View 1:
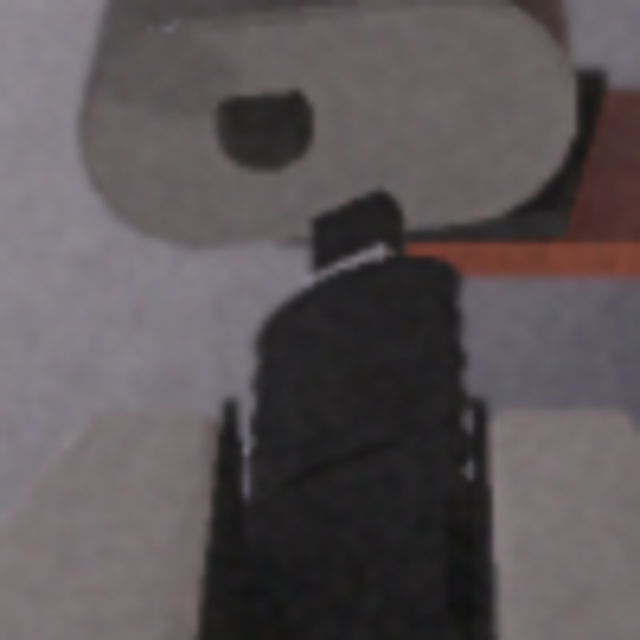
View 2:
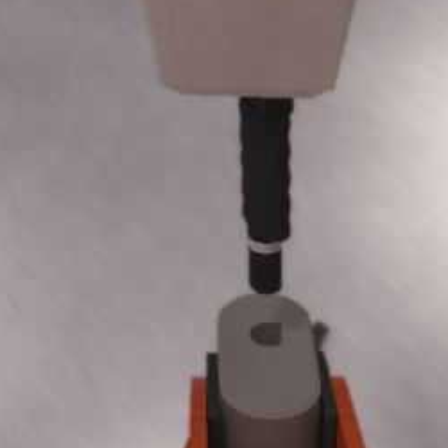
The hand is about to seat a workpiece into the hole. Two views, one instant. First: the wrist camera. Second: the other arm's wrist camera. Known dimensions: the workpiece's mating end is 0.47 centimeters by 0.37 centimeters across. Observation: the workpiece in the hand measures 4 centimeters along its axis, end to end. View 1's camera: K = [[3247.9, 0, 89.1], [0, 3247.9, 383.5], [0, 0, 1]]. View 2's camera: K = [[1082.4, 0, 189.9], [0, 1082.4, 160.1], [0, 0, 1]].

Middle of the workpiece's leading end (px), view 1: (358, 223)
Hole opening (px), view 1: (263, 124)
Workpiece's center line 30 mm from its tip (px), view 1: (355, 549)
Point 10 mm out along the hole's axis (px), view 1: (255, 203)
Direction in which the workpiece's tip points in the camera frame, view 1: [0.07, -0.49, 0.87]
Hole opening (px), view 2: (269, 333)
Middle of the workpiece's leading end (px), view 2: (267, 284)
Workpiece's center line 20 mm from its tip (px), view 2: (264, 145)
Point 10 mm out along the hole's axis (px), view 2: (270, 272)
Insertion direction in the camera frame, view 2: [0.02, 0.87, 0.49]
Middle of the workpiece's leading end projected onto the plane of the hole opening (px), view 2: (265, 357)
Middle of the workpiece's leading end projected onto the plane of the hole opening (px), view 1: (361, 129)
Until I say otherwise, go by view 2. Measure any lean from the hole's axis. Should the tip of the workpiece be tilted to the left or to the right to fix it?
The tip should be tilted to the left.
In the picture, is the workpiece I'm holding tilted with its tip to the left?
No
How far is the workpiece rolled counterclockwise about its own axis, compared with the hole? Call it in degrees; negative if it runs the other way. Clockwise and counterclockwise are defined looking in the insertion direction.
18.6
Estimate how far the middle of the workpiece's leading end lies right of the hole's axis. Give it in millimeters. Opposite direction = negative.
-0.5
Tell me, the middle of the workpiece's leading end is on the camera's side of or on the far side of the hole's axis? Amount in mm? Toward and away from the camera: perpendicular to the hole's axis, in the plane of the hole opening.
Camera's side, 5.1 mm
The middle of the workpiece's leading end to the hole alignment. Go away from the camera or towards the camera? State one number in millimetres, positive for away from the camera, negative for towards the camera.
5.1
